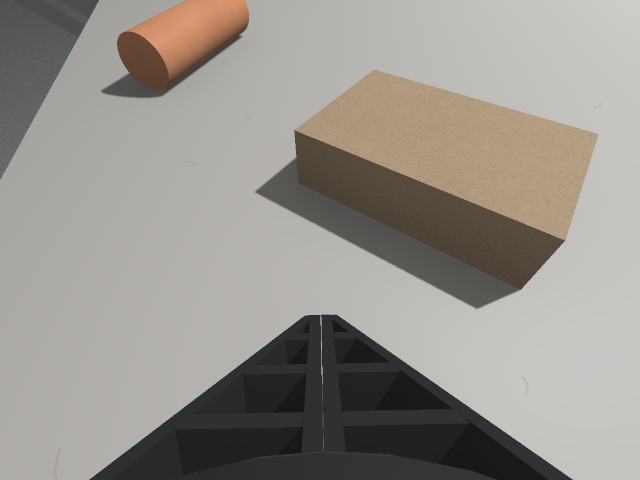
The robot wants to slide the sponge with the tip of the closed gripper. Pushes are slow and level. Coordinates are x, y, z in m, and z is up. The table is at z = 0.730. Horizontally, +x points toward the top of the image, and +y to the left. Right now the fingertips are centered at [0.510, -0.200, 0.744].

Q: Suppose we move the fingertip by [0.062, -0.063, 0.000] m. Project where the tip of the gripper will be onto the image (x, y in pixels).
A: [472, 195]

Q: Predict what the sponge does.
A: It slides, and turns counterclockwise by about 20° (seen from above).
